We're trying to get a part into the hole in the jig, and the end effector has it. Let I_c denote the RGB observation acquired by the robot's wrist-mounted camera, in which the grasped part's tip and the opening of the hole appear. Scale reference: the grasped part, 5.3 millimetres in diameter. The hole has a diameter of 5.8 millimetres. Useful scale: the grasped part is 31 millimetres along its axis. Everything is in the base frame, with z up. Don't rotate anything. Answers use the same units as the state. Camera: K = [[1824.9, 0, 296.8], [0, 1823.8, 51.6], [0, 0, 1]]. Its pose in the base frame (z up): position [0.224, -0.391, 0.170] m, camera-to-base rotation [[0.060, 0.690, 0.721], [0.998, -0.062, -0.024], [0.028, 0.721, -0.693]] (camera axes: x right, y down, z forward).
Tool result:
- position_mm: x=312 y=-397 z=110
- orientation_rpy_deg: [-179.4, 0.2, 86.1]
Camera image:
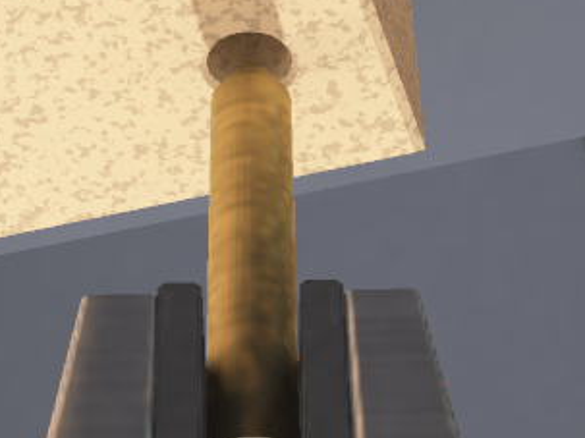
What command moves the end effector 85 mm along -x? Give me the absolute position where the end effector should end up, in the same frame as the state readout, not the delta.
x=227 y=-397 z=110
